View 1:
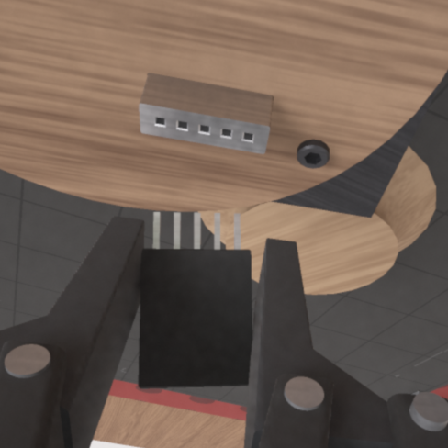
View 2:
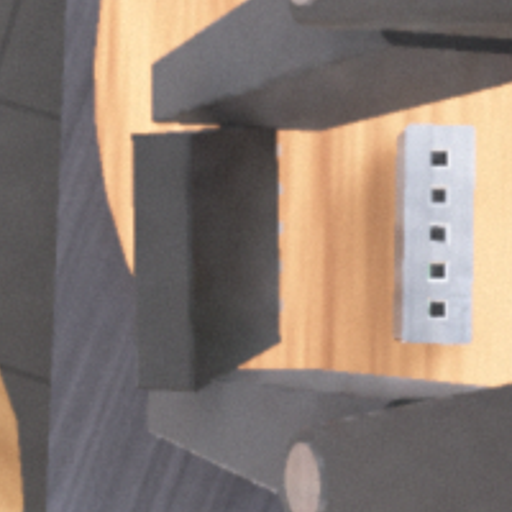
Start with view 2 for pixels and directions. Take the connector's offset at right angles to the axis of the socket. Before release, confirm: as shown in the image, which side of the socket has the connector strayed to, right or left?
Left
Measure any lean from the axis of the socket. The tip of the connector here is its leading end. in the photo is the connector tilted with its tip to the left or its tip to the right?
right
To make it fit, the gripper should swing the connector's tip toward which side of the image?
Left
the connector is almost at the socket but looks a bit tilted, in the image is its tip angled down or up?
its tip is angled up.
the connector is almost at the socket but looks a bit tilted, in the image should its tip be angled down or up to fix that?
its tip should be angled down.
